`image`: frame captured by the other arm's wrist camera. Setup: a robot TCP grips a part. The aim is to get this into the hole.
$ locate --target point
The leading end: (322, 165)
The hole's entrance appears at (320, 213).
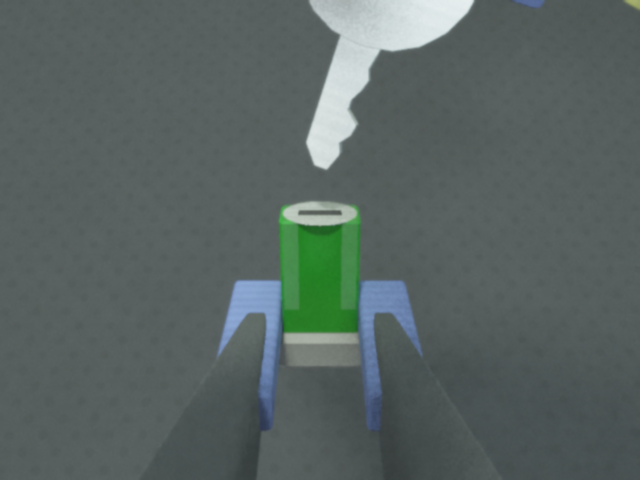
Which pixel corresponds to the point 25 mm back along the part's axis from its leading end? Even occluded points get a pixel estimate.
(373, 11)
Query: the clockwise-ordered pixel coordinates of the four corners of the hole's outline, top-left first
(298, 210), (341, 210), (342, 215), (297, 215)
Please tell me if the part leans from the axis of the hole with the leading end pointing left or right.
left
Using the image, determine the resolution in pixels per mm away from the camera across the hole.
1.8
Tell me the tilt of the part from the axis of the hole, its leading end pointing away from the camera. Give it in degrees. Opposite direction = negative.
-0.2
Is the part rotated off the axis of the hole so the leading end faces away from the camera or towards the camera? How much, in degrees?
towards, 0.2°
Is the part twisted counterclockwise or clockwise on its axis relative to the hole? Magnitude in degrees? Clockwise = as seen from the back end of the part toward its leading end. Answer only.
clockwise, 12.4°
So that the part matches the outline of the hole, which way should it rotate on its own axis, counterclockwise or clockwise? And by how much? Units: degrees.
counterclockwise, 12.4°
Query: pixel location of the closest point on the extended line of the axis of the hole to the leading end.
(320, 161)
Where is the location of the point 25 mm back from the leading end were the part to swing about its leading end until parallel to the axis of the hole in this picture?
(322, 3)
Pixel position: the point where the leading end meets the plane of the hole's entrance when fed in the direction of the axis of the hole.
(322, 218)
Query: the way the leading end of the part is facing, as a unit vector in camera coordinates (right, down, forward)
[-0.31, 0.89, 0.34]
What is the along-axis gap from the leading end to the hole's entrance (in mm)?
9.2 mm
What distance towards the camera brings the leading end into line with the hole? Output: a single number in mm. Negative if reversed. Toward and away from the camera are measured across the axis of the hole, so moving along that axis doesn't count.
-3.0
